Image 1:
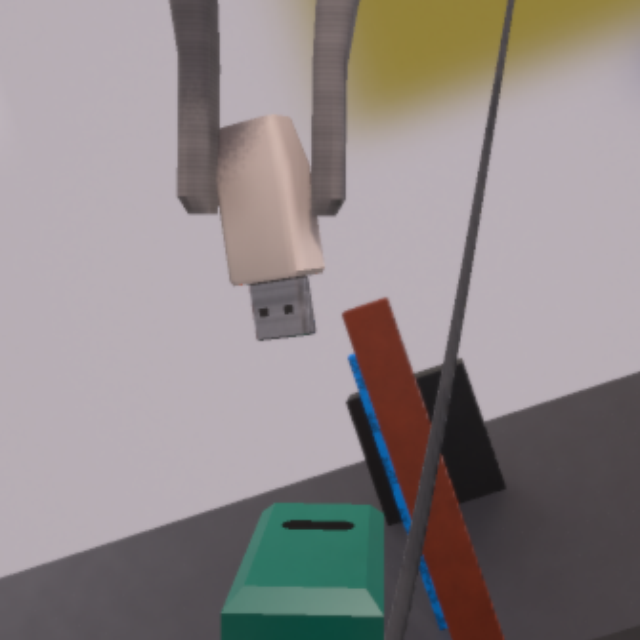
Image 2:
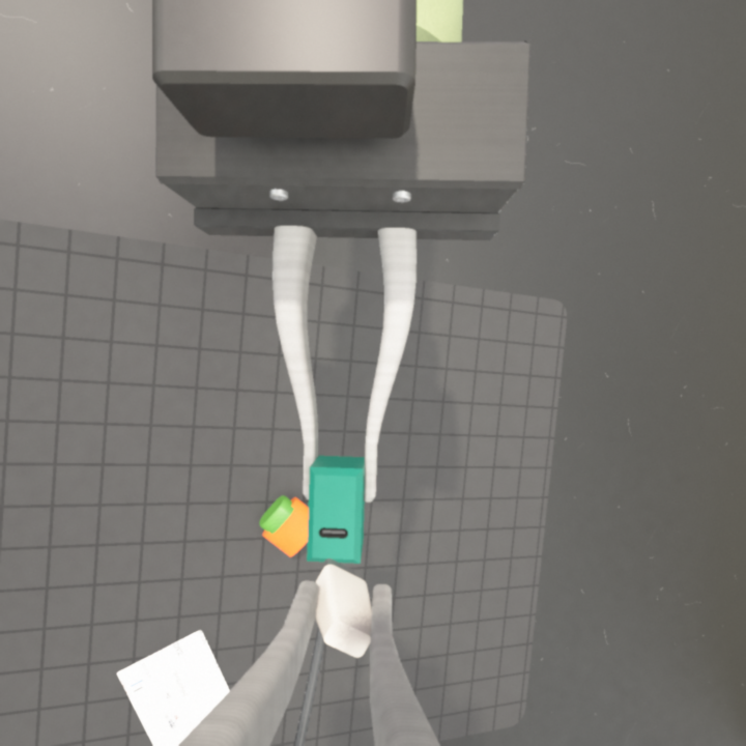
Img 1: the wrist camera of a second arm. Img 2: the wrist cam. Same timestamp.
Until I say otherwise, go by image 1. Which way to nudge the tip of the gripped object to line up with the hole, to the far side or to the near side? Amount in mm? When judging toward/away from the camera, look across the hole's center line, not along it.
Near side, 0.4 mm

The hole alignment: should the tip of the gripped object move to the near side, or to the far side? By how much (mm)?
Near side, 0.4 mm

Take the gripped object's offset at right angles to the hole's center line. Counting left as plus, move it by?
-4.1 mm

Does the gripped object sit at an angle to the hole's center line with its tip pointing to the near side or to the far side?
Near side

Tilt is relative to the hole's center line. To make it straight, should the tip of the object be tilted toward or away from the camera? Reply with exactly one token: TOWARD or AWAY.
AWAY

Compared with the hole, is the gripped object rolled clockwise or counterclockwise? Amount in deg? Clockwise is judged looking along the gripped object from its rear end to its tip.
Clockwise, 29°

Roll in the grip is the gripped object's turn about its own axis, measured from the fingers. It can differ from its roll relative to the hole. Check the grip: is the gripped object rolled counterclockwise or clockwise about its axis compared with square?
Clockwise

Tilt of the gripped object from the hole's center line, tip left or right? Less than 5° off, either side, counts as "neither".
Right

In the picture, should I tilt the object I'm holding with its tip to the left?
Yes

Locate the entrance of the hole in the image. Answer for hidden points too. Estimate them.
(318, 525)

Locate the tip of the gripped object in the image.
(286, 337)

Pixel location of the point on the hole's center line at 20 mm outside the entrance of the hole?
(320, 361)

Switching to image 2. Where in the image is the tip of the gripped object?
(339, 568)

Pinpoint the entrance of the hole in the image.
(333, 533)

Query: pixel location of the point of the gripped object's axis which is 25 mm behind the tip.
(347, 635)

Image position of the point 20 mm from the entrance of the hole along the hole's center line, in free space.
(324, 562)

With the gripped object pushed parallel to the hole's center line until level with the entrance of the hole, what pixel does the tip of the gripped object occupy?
(347, 533)

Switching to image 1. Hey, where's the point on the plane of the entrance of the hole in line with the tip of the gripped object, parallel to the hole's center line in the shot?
(283, 524)
